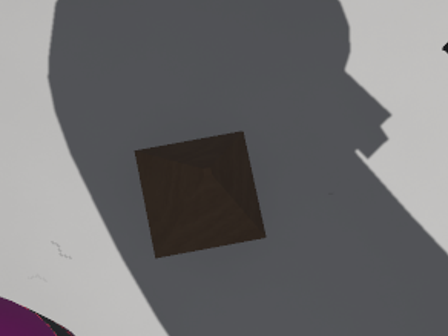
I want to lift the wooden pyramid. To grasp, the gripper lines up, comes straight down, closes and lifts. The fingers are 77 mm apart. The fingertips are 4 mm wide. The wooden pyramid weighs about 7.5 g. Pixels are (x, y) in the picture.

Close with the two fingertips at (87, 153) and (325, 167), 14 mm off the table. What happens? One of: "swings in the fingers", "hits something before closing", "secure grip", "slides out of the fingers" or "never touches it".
slides out of the fingers
